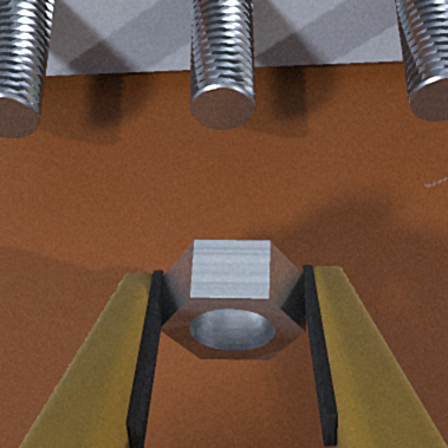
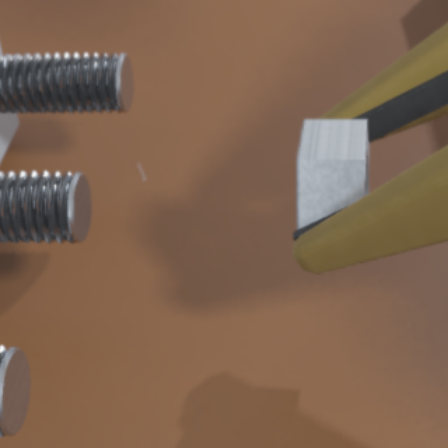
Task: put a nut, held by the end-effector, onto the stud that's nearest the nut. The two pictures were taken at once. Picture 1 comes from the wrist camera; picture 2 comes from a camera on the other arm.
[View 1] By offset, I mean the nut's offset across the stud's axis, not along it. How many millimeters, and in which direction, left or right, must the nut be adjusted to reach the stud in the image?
1.7 mm, left
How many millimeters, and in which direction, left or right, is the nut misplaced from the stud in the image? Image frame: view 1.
1.7 mm, right
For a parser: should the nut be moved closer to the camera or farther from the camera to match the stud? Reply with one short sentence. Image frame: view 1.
It should be moved farther from the camera.
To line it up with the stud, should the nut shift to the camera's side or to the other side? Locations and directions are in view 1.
the other side
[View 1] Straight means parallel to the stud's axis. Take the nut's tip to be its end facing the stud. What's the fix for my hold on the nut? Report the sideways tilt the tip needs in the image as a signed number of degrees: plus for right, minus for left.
-2°
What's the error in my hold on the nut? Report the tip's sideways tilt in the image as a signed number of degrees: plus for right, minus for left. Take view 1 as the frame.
2°
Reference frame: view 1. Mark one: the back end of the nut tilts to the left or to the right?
left
